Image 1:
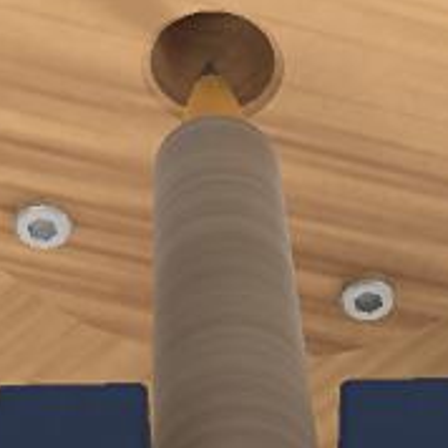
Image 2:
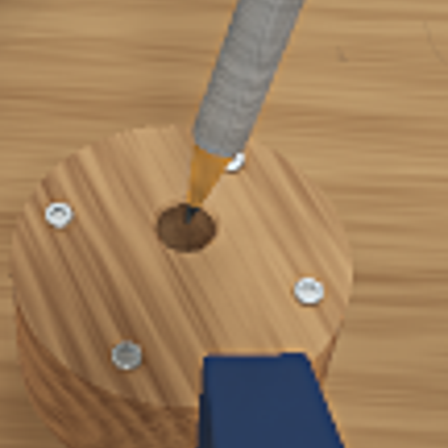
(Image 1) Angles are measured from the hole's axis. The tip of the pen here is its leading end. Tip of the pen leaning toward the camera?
No

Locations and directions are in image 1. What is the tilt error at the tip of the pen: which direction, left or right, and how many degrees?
Left, 2°

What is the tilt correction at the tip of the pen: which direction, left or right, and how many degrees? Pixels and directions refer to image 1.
Right, 2°

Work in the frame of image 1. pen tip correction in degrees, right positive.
2
